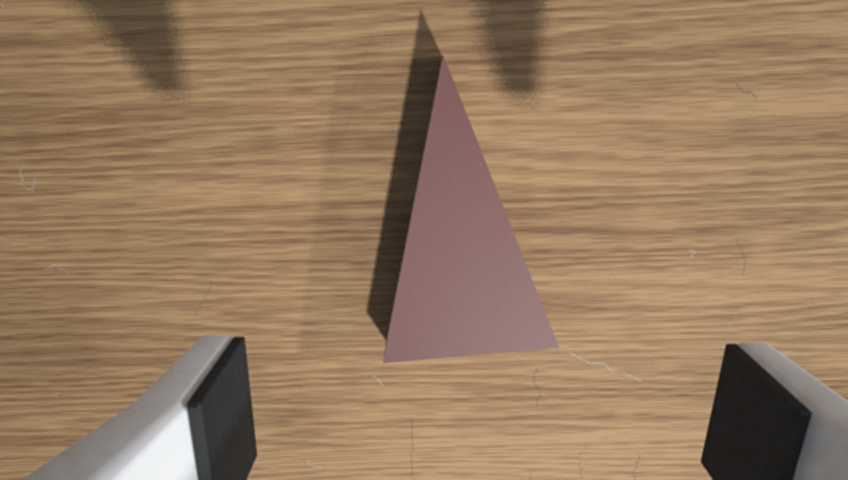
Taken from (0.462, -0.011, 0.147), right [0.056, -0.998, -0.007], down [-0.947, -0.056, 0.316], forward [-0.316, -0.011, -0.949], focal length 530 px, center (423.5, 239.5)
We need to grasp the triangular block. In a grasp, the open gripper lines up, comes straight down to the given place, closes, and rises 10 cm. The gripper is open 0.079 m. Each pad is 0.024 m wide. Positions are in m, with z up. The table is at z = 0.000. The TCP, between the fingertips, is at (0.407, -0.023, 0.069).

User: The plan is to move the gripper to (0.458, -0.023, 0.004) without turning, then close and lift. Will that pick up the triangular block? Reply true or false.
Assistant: true

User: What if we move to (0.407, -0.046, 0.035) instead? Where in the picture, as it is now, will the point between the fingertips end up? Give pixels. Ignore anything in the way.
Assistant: (564, 319)

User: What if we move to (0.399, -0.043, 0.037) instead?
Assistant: (550, 353)

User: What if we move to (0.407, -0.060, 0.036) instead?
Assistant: (624, 322)

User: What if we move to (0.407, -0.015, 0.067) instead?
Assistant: (431, 392)
